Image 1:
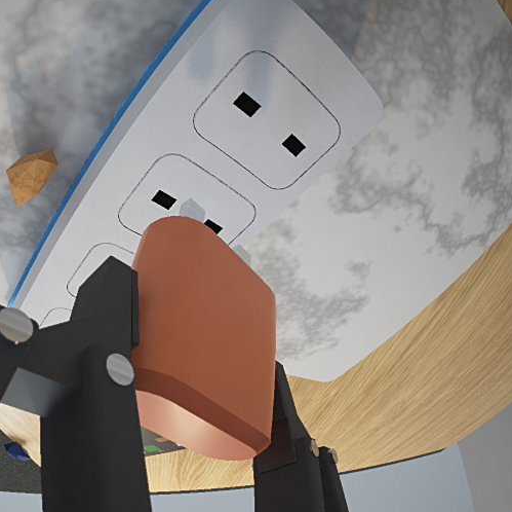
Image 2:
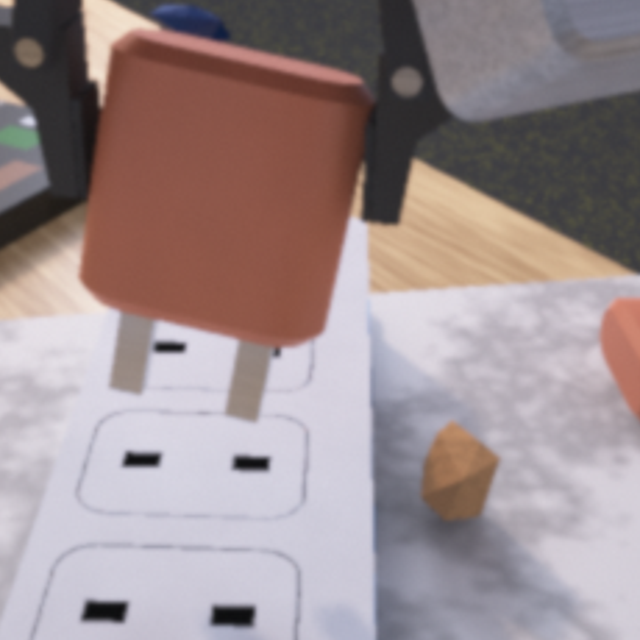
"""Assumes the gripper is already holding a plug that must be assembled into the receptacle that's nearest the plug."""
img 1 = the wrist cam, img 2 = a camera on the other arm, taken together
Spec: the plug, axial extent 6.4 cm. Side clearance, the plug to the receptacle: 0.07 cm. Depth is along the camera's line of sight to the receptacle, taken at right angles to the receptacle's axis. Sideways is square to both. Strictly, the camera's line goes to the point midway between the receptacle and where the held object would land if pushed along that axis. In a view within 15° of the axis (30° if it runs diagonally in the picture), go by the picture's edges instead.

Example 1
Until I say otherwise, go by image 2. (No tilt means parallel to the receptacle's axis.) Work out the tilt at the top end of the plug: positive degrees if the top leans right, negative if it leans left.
+11.1°
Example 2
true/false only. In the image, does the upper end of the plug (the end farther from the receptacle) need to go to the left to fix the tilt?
true
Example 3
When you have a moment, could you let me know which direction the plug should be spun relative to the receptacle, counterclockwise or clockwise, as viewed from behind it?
Counterclockwise
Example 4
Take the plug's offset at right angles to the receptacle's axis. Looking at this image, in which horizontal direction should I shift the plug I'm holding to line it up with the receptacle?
To the right.
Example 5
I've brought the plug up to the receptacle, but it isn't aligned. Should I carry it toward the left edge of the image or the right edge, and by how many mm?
The right edge, 1.9 mm
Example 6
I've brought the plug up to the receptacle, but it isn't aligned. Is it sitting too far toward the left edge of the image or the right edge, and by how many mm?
The left edge, 1.9 mm
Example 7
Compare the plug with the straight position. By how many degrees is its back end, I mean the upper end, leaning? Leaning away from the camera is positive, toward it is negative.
+9.4°
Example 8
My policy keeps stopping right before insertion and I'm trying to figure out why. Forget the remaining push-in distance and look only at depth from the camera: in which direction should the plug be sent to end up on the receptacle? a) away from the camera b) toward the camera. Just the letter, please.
a
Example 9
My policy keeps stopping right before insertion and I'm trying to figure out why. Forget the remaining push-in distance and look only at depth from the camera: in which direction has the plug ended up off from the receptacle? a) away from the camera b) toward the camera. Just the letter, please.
b
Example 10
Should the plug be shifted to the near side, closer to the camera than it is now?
No
